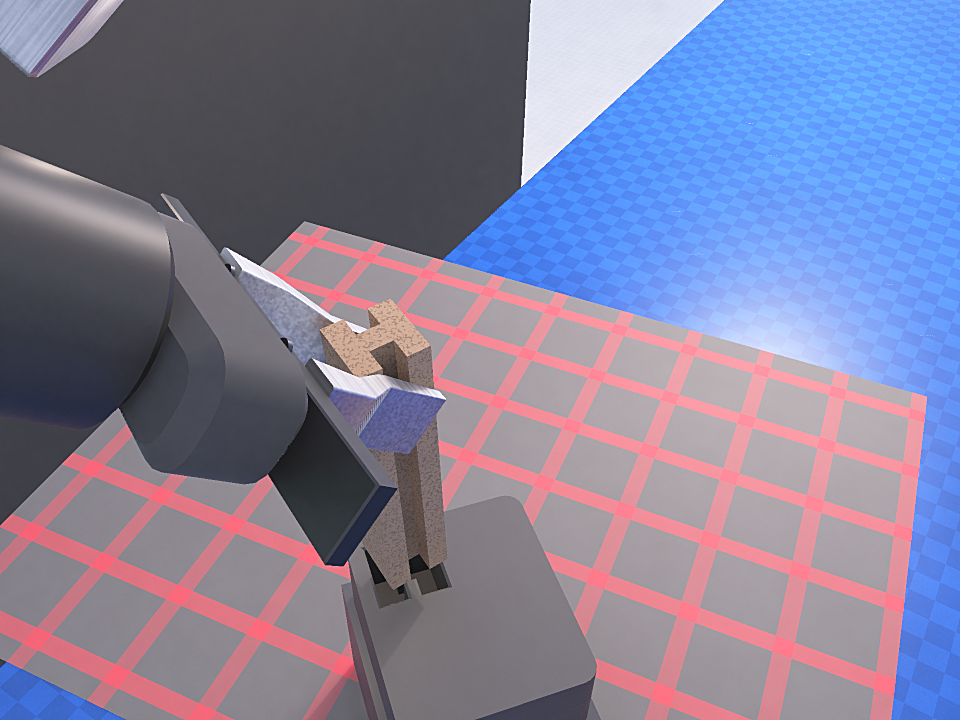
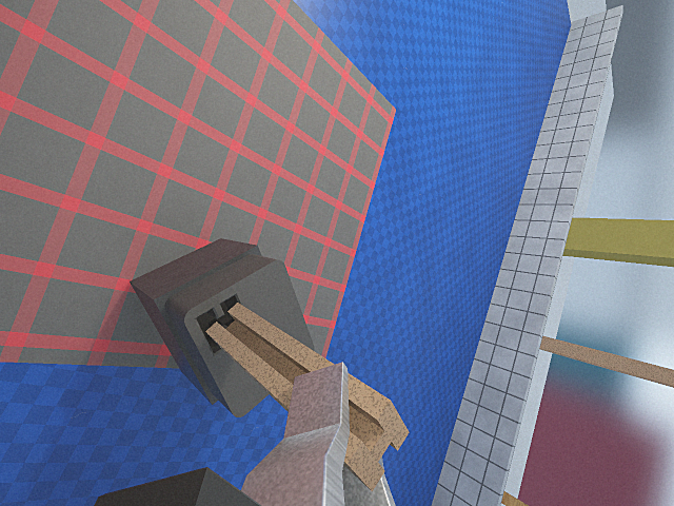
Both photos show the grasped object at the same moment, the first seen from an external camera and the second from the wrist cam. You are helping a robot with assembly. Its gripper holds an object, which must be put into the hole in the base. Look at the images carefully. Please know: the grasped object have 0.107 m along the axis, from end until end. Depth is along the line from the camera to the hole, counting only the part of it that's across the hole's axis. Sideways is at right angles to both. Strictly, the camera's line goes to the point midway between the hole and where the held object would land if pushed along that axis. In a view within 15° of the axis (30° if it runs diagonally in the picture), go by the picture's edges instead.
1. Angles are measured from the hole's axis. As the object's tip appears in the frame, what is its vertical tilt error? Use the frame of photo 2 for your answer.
Tip tilted up
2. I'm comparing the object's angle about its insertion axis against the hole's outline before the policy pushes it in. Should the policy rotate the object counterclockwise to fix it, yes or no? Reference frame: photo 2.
No.
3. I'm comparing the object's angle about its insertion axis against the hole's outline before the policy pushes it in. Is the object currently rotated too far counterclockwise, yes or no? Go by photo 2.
Yes.
